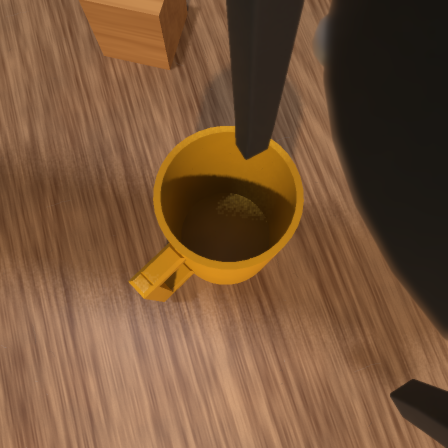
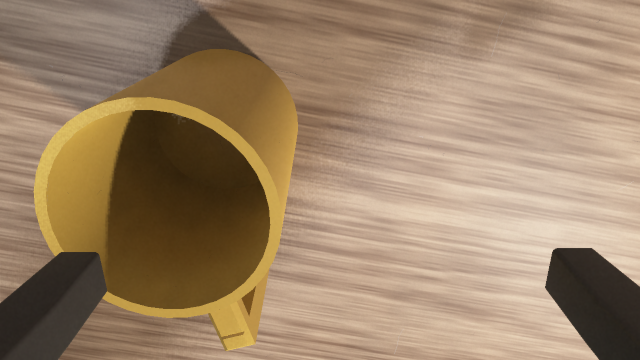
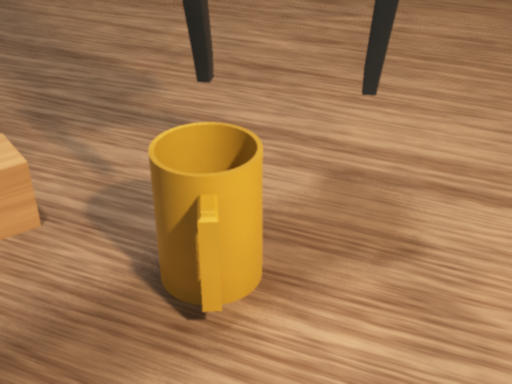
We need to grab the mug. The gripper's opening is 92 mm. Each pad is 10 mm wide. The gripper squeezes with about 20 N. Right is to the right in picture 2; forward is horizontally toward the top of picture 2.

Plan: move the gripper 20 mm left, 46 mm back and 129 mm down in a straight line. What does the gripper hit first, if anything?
The mug
